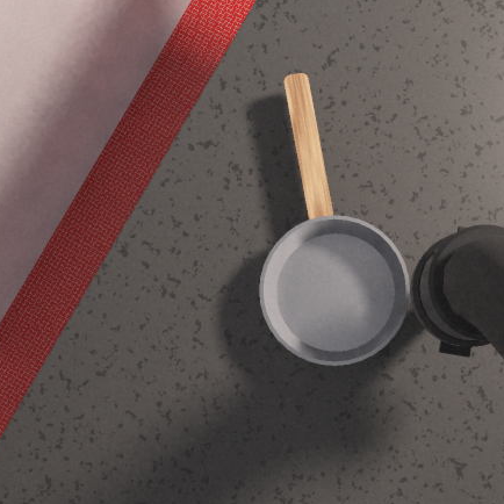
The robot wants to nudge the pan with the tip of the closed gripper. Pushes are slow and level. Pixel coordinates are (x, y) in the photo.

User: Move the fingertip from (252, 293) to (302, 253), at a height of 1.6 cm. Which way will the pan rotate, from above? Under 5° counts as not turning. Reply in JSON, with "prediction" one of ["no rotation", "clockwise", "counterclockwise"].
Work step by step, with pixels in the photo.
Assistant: In the photo, it goes mostly right.
The center of mass is at (333, 278).
The push's line passes above the center of mass.
Pushing right, above the center of mass, turns it clockwise.
Answer: {"prediction": "clockwise"}
